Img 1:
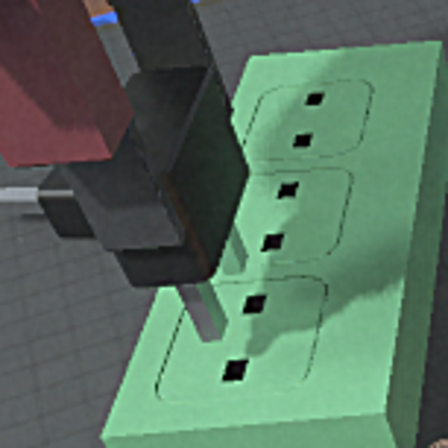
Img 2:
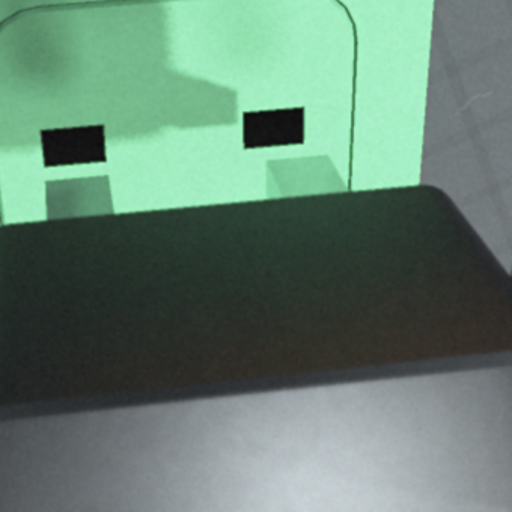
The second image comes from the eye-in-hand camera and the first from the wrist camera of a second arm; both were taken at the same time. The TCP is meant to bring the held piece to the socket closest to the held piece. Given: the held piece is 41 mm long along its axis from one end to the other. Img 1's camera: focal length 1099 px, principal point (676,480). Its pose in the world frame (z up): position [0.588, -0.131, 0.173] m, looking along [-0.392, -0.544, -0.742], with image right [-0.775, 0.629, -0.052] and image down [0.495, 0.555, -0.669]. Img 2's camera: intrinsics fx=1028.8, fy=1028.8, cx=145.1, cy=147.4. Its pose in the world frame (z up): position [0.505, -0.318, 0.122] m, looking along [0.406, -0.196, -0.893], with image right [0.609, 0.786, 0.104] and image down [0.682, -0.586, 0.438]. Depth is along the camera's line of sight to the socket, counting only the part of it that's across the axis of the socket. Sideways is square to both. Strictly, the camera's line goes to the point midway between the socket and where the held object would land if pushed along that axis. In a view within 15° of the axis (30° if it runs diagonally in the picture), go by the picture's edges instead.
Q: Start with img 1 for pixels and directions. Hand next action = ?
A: It's lined up and straight, so guide it straight in.
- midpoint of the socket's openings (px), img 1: (245,336)
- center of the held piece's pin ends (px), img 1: (227,299)
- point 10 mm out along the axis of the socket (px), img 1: (228,299)
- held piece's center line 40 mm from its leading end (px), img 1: (149,126)
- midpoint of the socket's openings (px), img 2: (174,137)
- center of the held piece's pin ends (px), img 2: (187,182)
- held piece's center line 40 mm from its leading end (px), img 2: (273,468)
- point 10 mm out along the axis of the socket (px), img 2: (187,179)
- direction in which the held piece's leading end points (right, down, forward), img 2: [-0.10, -0.44, 0.89]
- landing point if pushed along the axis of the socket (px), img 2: (174,139)
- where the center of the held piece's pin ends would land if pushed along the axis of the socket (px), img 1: (243,336)
